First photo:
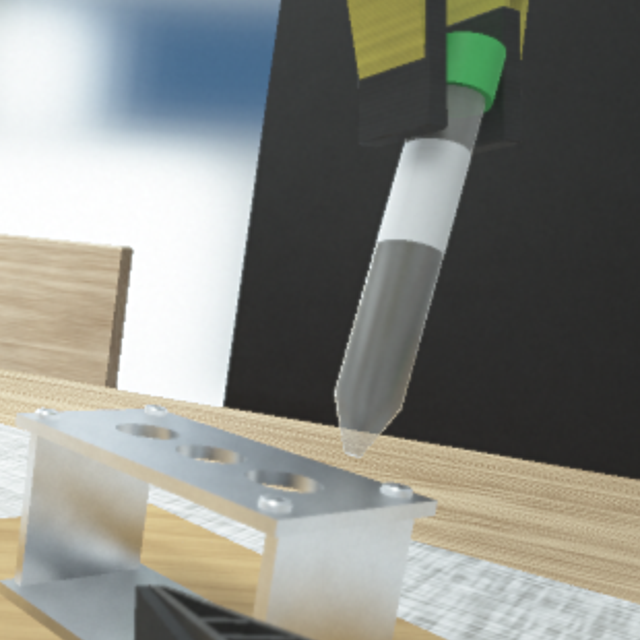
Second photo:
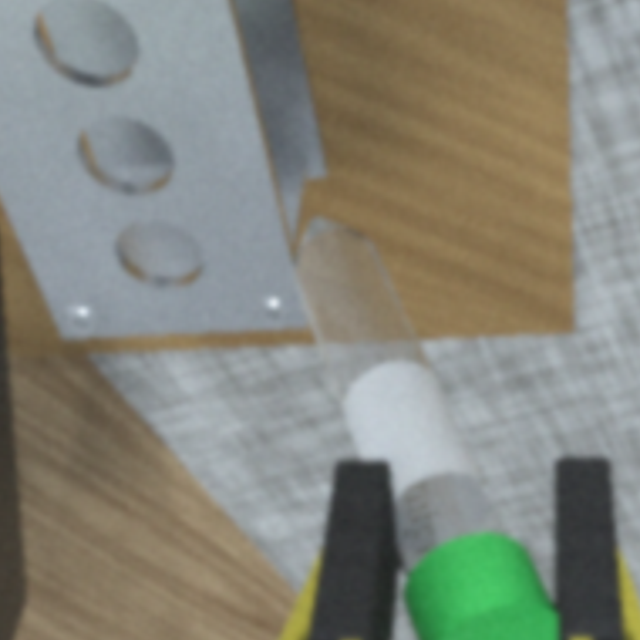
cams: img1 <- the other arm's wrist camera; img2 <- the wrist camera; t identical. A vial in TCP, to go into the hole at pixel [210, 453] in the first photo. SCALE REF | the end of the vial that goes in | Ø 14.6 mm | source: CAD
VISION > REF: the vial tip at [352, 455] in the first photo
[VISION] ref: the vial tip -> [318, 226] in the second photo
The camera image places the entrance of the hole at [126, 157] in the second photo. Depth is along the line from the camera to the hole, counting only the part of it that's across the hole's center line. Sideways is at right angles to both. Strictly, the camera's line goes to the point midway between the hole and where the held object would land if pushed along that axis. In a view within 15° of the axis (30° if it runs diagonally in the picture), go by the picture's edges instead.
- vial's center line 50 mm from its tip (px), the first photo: [409, 250]
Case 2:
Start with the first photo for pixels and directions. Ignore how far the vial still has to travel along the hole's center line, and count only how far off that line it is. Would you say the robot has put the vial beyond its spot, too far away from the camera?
Yes
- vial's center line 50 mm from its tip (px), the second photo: [392, 402]
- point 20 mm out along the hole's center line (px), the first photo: [222, 366]
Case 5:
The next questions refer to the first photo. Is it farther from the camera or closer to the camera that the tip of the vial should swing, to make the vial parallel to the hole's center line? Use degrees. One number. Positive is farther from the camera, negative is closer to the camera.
18.5
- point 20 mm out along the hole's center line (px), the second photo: [104, 237]
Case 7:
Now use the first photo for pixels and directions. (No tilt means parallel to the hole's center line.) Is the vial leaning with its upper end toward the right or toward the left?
Its upper end is leaning toward the right.
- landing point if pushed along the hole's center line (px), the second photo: [319, 218]
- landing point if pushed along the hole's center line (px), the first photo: [350, 464]
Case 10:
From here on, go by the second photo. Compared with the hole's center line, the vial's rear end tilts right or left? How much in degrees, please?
right, 14.8°
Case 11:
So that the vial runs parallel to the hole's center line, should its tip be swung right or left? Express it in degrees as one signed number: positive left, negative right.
-14.8
